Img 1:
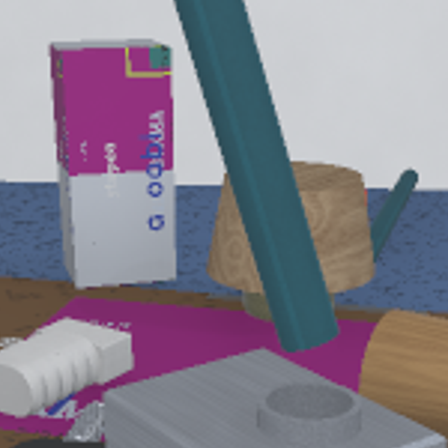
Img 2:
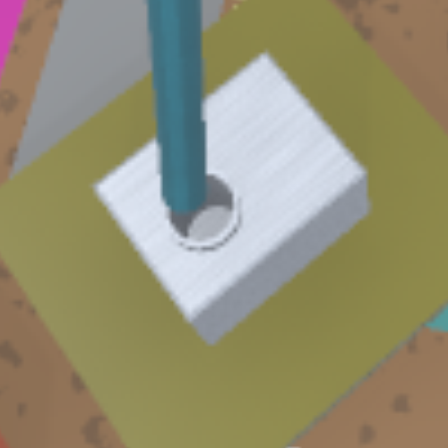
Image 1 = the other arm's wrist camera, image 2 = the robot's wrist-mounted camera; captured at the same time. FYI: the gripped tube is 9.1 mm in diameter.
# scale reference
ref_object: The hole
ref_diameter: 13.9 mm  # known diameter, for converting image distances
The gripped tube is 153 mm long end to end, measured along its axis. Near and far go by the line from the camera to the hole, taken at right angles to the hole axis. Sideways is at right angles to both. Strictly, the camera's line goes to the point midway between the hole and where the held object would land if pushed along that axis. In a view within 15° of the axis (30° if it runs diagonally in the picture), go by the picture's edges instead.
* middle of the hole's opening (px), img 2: (200, 206)
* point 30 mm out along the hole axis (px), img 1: (317, 212)
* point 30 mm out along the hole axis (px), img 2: (180, 169)
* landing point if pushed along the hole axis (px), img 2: (191, 205)
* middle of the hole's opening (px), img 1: (309, 400)

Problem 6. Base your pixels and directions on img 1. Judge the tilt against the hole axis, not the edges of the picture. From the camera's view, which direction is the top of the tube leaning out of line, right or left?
Left

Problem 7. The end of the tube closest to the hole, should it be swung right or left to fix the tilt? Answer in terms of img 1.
It should be swung left.
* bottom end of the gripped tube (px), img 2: (184, 192)

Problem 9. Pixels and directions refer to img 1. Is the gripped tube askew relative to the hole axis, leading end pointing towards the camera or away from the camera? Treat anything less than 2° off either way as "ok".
towards

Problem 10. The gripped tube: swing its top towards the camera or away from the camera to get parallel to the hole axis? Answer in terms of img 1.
towards
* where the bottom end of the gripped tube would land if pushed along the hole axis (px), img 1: (307, 405)
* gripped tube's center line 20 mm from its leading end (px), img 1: (272, 213)
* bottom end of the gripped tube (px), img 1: (310, 339)
